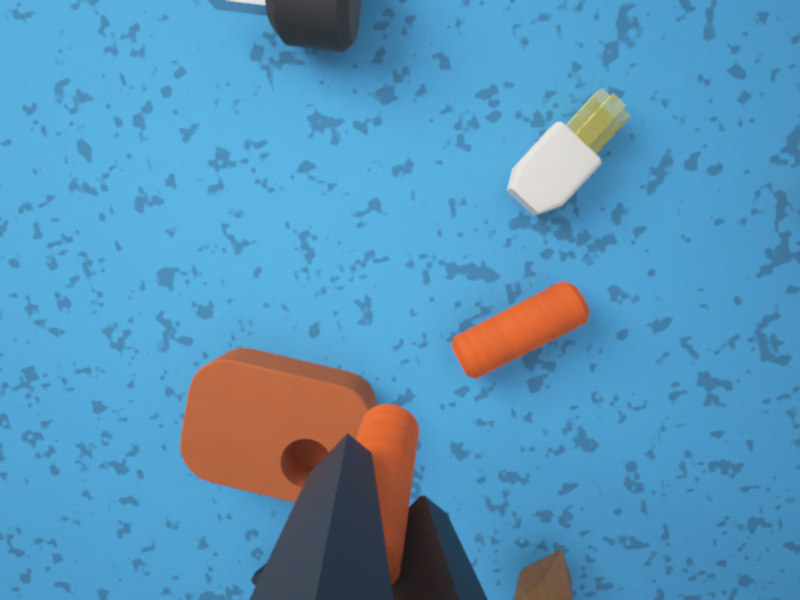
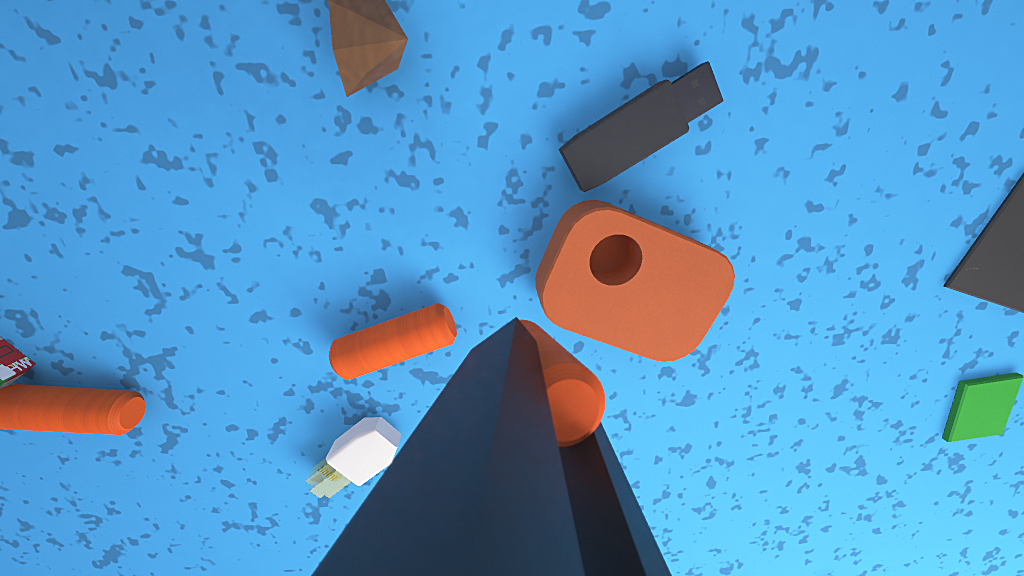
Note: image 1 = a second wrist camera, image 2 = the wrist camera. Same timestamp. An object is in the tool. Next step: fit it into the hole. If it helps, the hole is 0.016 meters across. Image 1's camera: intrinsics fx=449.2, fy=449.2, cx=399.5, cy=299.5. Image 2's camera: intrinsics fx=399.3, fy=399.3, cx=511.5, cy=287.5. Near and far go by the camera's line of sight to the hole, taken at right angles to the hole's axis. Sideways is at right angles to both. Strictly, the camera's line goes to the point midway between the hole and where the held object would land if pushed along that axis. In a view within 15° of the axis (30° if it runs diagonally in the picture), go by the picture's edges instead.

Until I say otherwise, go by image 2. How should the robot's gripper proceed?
Tilt the object's tail end 12.7 deg left and 8.5 deg away from the camera, pivoting on its leading end. Shift the object 34.7 mm right and 1.4 mm towards the camera. Then slide it straight in.
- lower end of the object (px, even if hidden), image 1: [391, 423]
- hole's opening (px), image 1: [306, 463]
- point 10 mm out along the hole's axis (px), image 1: [297, 480]
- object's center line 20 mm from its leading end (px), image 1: [377, 482]
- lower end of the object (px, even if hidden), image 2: [519, 345]
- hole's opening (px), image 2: [615, 260]
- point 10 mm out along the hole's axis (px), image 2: [626, 270]
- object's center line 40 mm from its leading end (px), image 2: [566, 407]
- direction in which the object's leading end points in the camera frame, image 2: [-0.18, -0.12, 0.98]
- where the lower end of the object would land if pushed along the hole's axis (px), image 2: [514, 314]
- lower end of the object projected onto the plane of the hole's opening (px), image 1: [394, 397]
